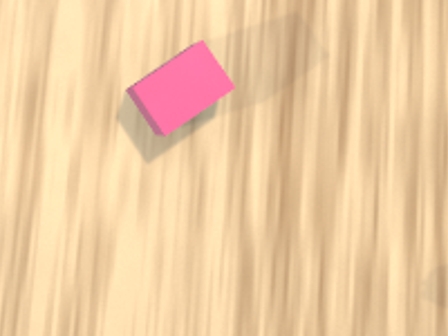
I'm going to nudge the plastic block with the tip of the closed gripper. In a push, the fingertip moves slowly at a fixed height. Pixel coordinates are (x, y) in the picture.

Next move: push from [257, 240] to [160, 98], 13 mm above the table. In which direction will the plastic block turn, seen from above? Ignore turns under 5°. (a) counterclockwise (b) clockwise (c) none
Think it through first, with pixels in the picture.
In the picture, it goes mostly up.
The center of mass is at [178, 88].
The push's line passes left of the center of mass.
Pushing up, left of the center of mass, turns it clockwise.
Answer: b
